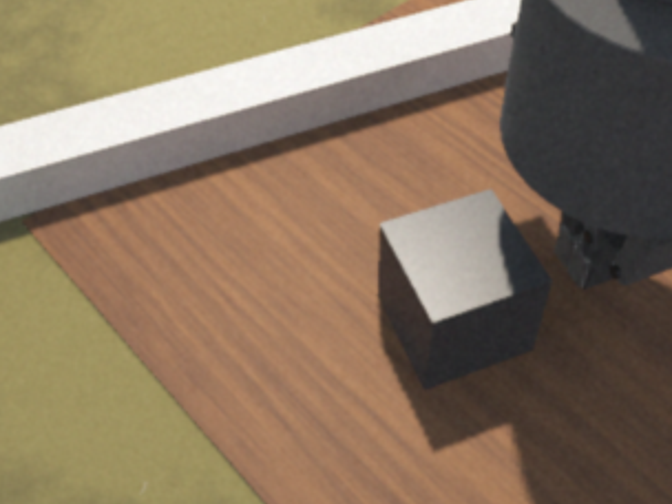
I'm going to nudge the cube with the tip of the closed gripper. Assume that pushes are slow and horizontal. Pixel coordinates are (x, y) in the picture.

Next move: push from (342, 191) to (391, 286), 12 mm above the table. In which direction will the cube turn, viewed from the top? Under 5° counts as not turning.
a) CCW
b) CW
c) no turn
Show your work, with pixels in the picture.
In the picture, it goes mostly down.
The center of mass is at (458, 288). Projected to the push's height, it's at (456, 301).
The push's line passes left of the center of mass.
Pushing down, left of the center of mass, turns it counterclockwise.
Answer: a
